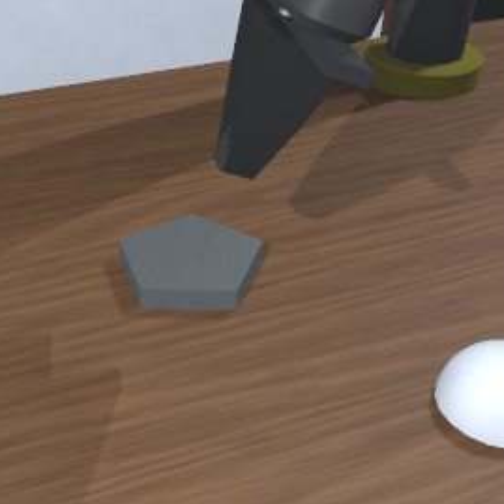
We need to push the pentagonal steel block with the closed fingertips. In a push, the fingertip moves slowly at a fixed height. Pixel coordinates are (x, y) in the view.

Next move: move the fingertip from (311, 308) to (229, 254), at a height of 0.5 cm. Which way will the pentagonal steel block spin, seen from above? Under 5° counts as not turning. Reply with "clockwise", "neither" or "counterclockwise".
counterclockwise
